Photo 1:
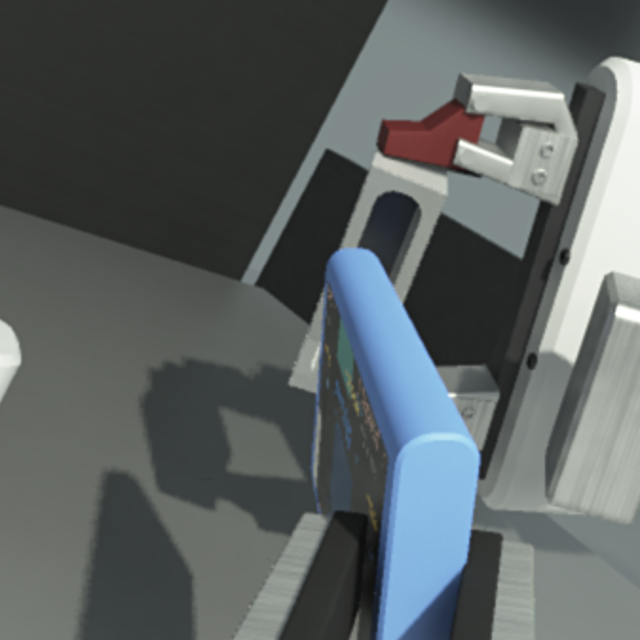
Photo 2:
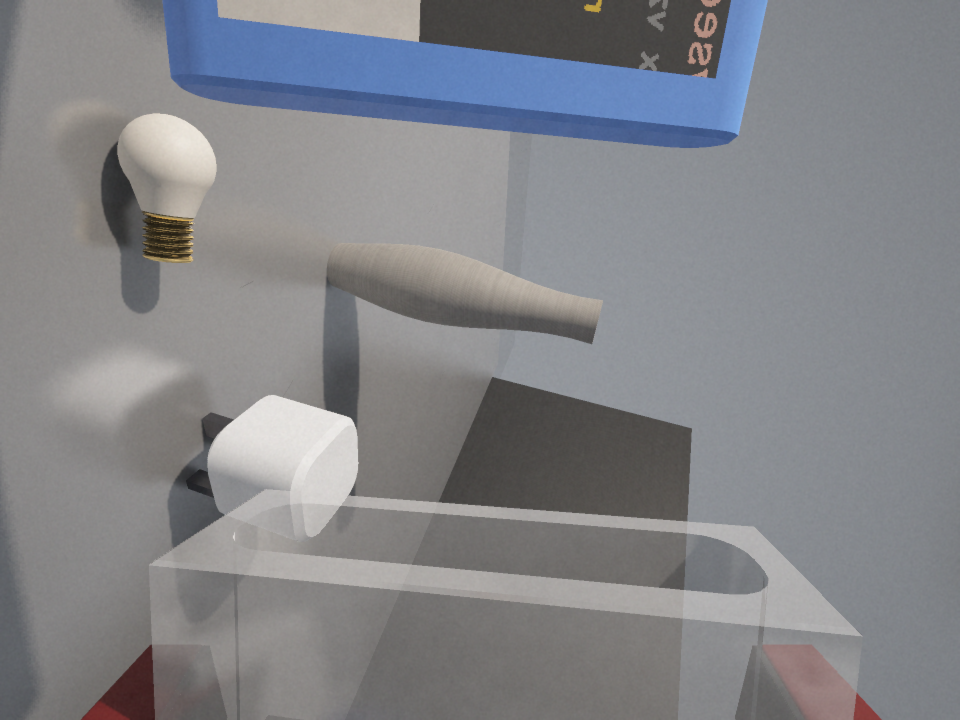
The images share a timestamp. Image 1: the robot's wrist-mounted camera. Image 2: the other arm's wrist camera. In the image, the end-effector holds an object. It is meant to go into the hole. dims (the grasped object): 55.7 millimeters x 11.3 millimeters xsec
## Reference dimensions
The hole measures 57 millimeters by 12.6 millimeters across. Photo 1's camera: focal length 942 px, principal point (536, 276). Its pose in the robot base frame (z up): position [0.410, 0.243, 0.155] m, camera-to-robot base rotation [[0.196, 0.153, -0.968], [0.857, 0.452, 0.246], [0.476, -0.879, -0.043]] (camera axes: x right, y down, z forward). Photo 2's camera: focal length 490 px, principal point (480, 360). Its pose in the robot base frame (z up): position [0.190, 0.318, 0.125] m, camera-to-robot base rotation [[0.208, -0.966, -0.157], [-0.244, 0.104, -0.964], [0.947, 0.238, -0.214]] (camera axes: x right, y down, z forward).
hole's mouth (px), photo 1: (365, 292)
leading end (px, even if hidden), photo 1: (344, 370)
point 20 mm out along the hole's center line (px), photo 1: (358, 319)
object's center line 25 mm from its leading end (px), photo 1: (360, 421)
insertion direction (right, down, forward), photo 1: [-0.09, -0.31, 0.95]
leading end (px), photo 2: (474, 121)
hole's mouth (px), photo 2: (487, 541)
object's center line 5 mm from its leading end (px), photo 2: (477, 65)
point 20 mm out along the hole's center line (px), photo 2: (492, 362)
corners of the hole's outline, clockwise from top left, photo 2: (212, 546), (276, 500), (734, 537), (788, 599)
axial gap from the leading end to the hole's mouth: 45 mm
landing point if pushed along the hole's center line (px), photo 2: (463, 539)
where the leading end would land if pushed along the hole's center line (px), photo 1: (361, 301)
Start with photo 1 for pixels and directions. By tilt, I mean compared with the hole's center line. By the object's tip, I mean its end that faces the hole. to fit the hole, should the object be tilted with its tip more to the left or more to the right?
right
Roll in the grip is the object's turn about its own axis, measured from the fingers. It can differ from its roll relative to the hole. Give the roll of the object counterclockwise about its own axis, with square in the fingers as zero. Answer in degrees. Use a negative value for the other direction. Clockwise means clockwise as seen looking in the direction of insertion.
0
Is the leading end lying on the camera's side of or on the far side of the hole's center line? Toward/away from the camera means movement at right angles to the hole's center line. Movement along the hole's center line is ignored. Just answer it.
far side
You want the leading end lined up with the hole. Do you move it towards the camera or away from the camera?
towards
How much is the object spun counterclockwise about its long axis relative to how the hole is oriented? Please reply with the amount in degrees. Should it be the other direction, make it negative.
15
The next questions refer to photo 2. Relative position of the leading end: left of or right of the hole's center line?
left
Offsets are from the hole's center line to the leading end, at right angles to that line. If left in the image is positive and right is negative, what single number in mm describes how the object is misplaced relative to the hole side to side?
+3 mm
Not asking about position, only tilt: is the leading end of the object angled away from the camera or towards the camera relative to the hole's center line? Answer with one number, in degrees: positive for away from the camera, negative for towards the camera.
12
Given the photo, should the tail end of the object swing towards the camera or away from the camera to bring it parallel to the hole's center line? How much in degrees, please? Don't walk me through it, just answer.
12° away
